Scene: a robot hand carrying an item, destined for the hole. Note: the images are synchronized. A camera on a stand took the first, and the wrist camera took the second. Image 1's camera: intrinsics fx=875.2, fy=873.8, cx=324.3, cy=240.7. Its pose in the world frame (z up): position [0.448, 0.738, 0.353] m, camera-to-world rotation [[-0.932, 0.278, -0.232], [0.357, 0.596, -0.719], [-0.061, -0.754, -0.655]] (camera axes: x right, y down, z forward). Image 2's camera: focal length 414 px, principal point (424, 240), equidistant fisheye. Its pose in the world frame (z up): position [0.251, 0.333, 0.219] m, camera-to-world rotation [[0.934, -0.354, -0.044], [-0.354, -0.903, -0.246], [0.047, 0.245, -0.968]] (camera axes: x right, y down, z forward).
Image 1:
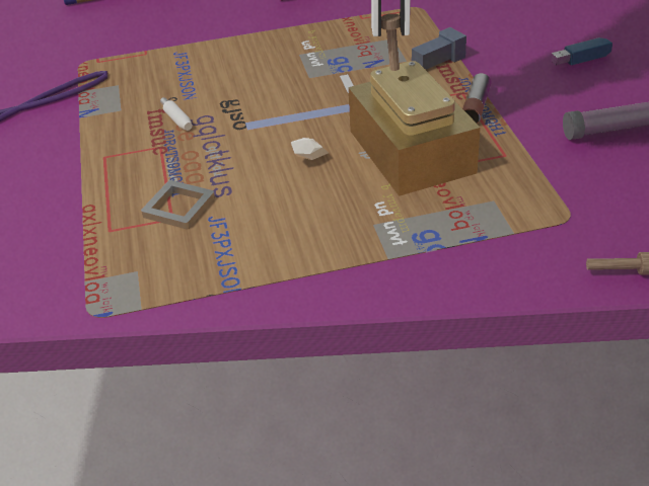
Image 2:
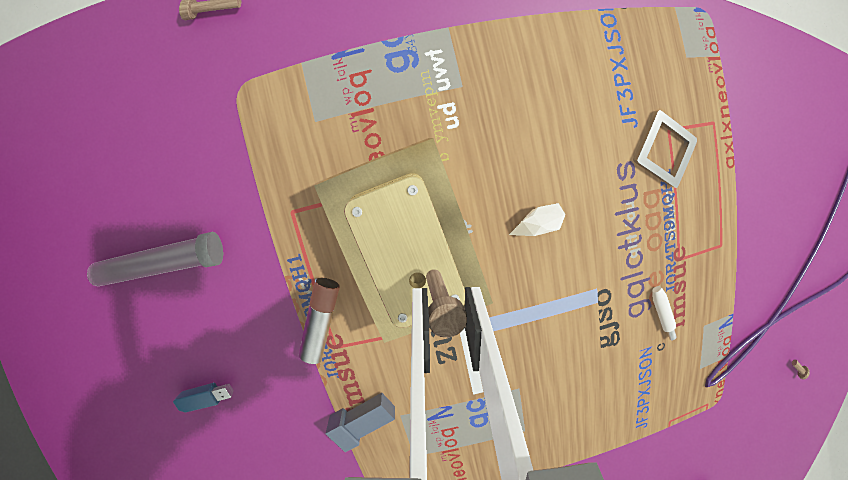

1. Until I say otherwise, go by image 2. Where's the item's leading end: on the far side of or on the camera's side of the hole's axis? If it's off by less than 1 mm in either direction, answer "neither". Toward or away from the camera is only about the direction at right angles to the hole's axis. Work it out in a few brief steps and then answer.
Image 2: tip at (433, 276), hole at (417, 280)
Image 1: tip at (394, 68), hole at (403, 78)
Let g be the gap along the axis, d the offset away from image 2's camera, and s the offset to the right in image 2
s ≈ 6.8 mm
In image 2 it looks -1.0 mm out along the axis: 0.34 g + 0.94 d - 0.05 s = -1.0
In image 1 it looks 6.4 mm out along the axis: 0.86 g + 0.5 d - 0.11 s = 6.4
Solving: g = 11.0 mm, d = -4.7 mm
=> Camera's side
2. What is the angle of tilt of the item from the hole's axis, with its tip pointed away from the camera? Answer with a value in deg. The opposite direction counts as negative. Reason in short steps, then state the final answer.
Tip at (433, 276)
30 mm back along its center line: (446, 314)
If it were straight, that would be at (439, 306)
The difference has a component of 9.0 px away from the camera
At about 2.71 px/mm, that's 9.0 / 2.71 = 3.3 mm
Its rear end leans asin(3.3 / 30) = 6° that way, so its tip points towards the camera
=> -6
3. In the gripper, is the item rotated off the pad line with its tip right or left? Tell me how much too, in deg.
6° left
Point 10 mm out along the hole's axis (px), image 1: (403, 65)
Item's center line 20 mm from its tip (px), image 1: (392, 39)
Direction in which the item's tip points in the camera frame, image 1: [0.13, 0.81, 0.57]
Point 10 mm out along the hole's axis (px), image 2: (418, 288)
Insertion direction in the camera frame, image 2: [-0.05, -0.25, 0.97]
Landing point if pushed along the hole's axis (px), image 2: (431, 268)
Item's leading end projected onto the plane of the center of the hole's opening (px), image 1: (395, 83)
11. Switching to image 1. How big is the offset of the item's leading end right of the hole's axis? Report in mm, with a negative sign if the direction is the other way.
-5.7
